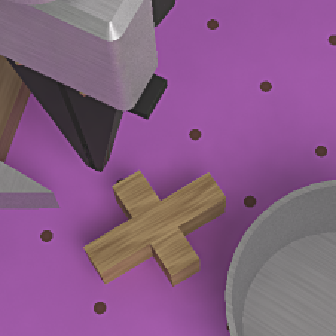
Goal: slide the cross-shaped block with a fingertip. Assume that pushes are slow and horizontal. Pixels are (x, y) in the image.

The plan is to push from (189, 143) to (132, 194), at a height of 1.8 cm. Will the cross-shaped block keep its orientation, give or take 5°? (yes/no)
no
